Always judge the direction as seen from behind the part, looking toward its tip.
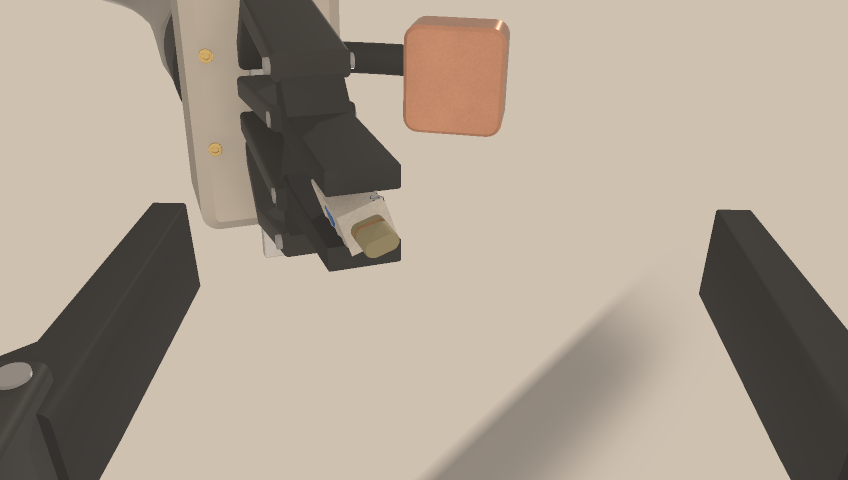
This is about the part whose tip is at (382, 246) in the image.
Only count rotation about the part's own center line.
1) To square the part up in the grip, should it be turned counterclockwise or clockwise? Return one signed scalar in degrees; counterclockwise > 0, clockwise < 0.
+19
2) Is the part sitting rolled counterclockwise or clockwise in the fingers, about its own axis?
Clockwise
